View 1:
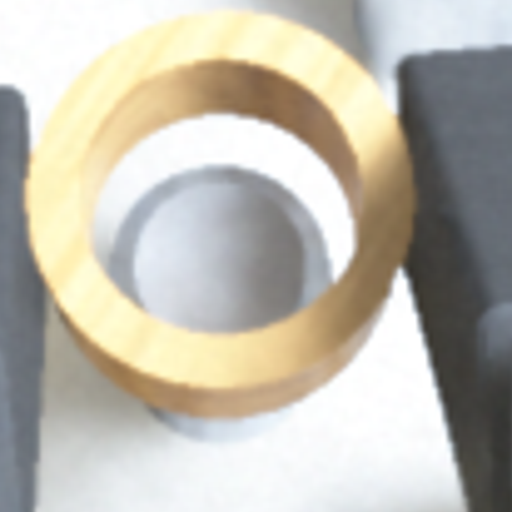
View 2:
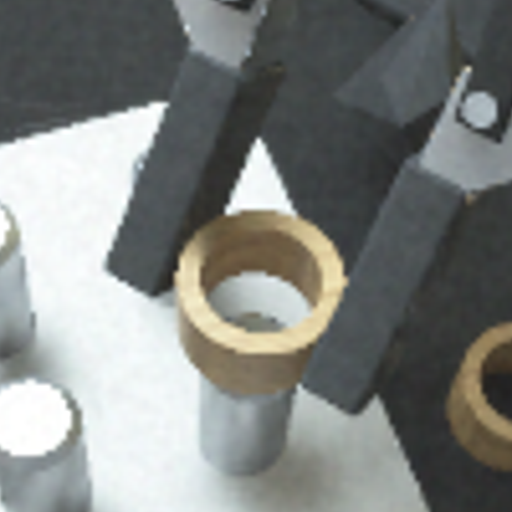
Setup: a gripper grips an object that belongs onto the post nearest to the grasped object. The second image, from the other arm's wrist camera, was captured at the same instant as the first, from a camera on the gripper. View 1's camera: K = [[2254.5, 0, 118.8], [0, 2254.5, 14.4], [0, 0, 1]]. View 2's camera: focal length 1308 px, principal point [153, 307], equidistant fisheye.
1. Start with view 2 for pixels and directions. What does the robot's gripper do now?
It's lined up and straight, so guide it straight on.
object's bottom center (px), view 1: [221, 242]
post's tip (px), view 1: [220, 266]
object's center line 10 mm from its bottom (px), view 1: [220, 208]
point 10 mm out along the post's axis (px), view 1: [219, 235]
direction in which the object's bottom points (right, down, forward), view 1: [0.05, 0.32, 0.95]
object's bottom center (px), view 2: [255, 324]
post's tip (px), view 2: [251, 351]
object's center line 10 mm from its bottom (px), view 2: [259, 292]
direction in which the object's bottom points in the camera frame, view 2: [0.01, 0.49, 0.87]
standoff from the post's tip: 8.8 mm
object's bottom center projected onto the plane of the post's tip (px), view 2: [252, 350]
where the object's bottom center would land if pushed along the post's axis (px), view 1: [221, 269]
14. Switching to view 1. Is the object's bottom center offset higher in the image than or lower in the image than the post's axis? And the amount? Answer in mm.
lower, 0.2 mm
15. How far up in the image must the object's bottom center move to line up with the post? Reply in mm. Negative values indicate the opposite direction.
0.2
